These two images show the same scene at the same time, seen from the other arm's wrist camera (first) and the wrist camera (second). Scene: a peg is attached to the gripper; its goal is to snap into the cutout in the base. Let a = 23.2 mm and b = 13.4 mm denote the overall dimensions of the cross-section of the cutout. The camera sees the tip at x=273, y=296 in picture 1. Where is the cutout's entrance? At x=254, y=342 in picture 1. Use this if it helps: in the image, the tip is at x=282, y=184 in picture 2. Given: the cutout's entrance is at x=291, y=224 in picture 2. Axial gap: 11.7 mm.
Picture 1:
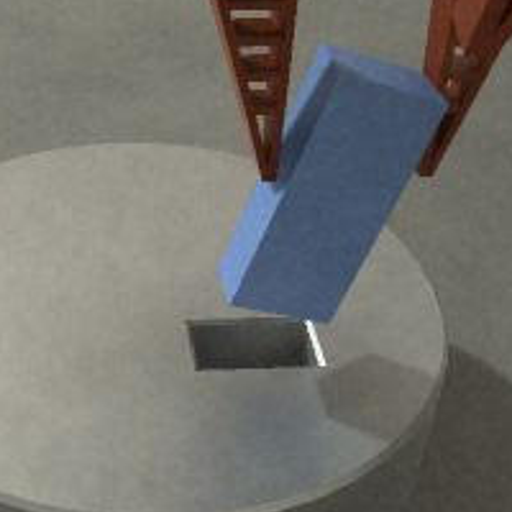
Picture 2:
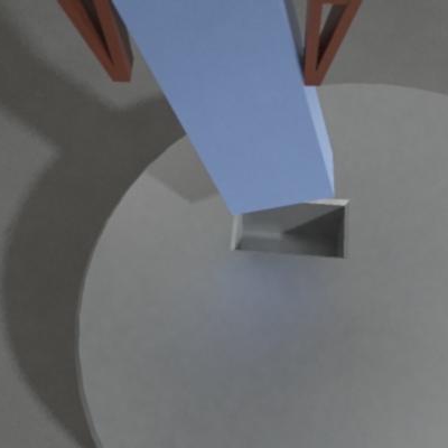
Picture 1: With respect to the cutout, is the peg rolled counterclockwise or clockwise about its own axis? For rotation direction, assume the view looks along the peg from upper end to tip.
Counterclockwise
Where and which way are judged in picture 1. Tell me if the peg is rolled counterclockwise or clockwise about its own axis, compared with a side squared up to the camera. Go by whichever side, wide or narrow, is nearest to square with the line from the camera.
Counterclockwise
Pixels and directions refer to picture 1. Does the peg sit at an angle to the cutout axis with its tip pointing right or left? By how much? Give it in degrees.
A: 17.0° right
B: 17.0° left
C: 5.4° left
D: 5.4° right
B
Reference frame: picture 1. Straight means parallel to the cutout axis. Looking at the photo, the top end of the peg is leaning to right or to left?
right
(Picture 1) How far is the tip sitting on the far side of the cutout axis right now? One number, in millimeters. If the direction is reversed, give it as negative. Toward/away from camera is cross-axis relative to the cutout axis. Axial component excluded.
-0.3
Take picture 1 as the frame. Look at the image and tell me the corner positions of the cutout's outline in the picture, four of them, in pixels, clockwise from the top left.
x=189, y=322, x=306, y=319, x=320, y=363, x=199, y=367
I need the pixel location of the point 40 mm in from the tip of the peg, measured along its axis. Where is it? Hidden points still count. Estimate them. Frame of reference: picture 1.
x=364, y=116
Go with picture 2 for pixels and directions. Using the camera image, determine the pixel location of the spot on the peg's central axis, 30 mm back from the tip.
x=228, y=50
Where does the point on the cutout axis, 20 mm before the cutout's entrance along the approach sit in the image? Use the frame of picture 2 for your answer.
x=296, y=159
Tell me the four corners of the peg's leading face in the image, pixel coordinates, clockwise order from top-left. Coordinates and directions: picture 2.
x=234, y=173, x=332, y=154, x=334, y=196, x=232, y=215
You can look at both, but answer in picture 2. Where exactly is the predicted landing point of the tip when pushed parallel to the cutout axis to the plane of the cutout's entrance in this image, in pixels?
x=280, y=220
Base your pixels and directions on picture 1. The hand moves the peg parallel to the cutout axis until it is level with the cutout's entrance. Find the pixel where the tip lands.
x=267, y=345
